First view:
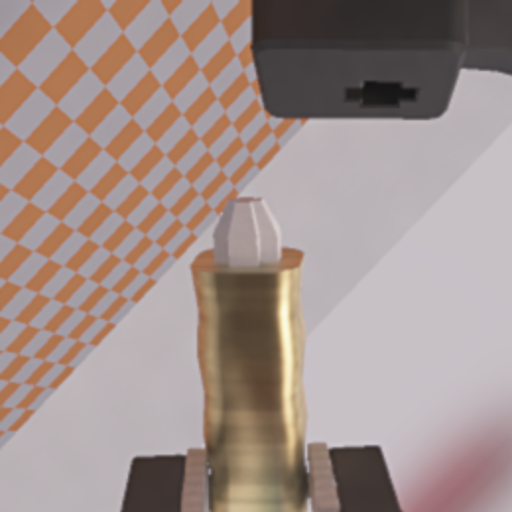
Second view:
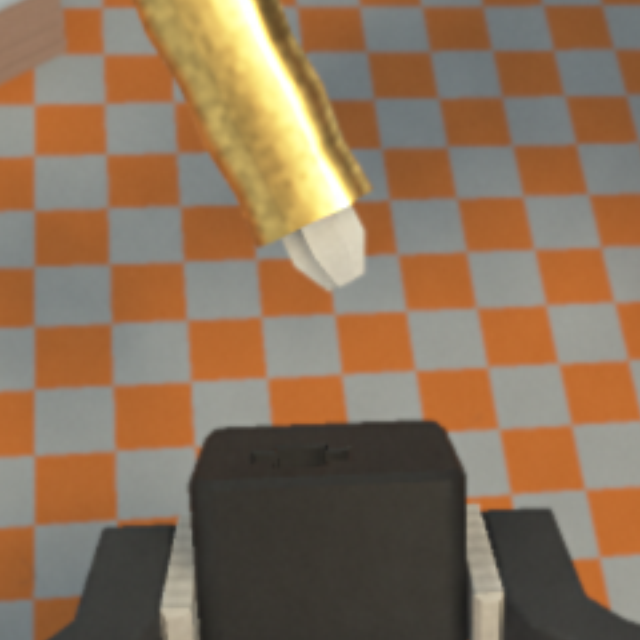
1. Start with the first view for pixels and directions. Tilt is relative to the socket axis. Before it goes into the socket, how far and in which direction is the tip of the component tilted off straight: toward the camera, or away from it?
25° toward the camera

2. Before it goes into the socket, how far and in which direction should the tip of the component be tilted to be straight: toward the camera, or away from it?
25° away from the camera

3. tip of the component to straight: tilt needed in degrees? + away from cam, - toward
+25°

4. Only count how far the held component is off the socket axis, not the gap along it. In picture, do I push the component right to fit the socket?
Yes

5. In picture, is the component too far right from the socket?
No

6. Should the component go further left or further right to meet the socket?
right

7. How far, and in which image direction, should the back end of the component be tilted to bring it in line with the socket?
2° to the left

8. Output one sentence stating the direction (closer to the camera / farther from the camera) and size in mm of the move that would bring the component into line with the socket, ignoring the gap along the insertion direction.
Move it 4.1 mm farther from the camera.

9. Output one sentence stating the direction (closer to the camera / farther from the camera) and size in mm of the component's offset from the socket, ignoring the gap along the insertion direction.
The component is 4.1 mm closer to the camera.

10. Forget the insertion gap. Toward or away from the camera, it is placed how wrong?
Too much toward the camera
